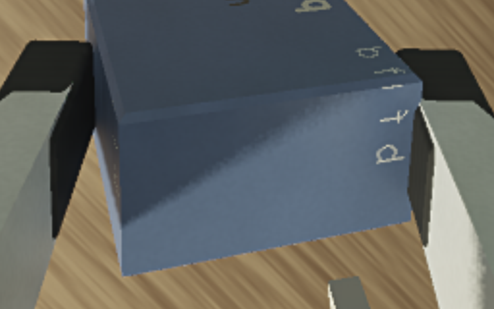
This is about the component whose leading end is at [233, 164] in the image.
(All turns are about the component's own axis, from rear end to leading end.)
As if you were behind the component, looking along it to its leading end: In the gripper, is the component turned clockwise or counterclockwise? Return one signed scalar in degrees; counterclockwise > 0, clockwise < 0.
17
